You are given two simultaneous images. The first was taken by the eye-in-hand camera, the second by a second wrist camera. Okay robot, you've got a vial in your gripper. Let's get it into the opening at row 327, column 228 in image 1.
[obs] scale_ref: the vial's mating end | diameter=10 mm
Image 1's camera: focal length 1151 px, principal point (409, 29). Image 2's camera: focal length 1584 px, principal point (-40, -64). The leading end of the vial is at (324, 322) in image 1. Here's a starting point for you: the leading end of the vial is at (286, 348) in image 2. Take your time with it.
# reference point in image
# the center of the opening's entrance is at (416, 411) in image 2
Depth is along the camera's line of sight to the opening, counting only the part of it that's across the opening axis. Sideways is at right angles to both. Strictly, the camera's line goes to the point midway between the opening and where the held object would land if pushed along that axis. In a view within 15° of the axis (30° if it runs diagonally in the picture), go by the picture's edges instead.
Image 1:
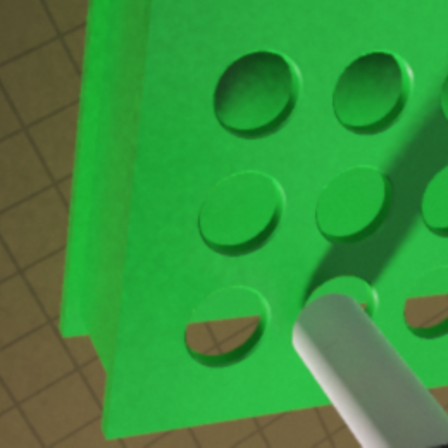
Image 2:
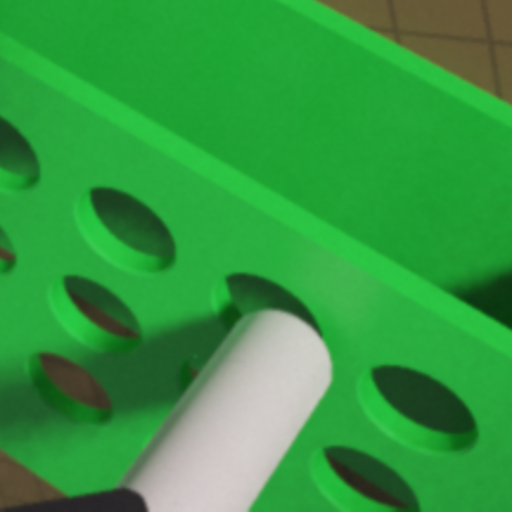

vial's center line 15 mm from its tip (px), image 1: (377, 393)
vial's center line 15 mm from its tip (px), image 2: (212, 454)
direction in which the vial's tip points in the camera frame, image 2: [0.57, -0.44, 0.69]
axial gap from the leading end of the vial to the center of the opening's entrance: 1.7 mm
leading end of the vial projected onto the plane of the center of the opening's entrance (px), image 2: (293, 336)
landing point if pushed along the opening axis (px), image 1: (319, 315)

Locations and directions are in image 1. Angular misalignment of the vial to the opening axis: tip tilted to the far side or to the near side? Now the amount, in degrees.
7° to the near side

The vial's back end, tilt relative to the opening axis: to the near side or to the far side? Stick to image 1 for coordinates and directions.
far side

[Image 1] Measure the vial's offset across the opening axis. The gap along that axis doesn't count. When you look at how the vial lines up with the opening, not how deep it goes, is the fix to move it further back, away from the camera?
No

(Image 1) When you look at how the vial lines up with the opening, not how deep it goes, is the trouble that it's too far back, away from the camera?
Yes

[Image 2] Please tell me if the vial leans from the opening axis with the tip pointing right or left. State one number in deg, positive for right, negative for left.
+3
